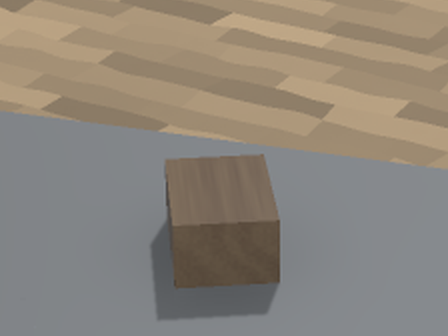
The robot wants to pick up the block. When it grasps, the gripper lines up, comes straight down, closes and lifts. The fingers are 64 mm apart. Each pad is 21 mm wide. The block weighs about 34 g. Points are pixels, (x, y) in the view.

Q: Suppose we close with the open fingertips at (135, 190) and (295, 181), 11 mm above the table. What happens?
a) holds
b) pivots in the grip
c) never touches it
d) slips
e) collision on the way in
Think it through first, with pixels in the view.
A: Way in: clear.
The fingers overlap it by 15 mm from their tips.
Width at the pads: 38 mm
Once gripped, the pads press on it head-on.
Weight: about 34 g
Center of mass: (220, 219), 26 mm horizontally from the middle of where it's gripped
The pads can hold that.
Answer: a
